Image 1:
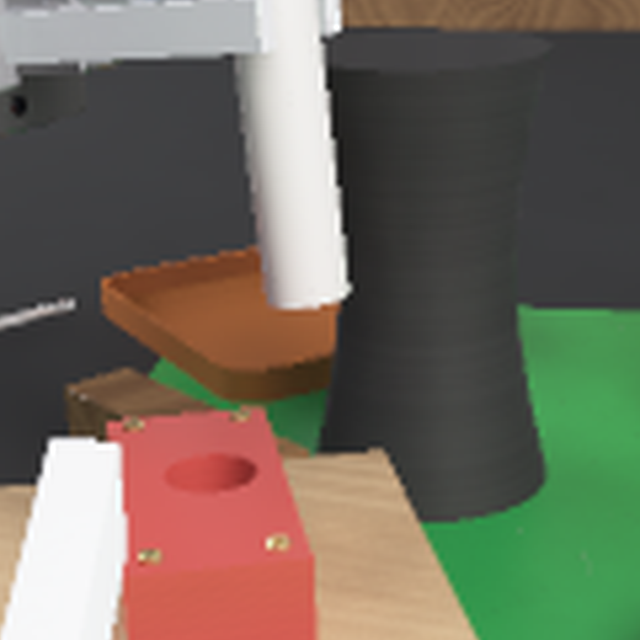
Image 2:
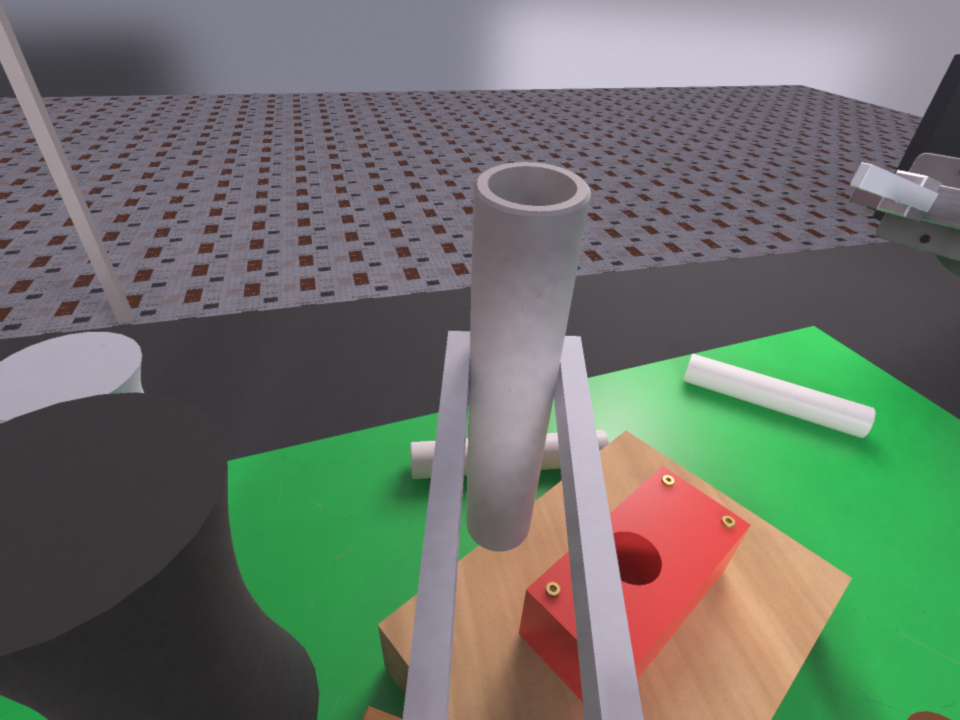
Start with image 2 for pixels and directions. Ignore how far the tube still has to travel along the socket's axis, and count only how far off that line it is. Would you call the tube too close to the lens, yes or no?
Yes
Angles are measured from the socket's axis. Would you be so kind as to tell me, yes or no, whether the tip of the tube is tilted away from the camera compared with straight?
Yes
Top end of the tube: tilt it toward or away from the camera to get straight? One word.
away
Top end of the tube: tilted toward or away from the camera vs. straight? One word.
toward
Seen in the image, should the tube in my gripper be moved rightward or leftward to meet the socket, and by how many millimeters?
Rightward, 39.1 mm
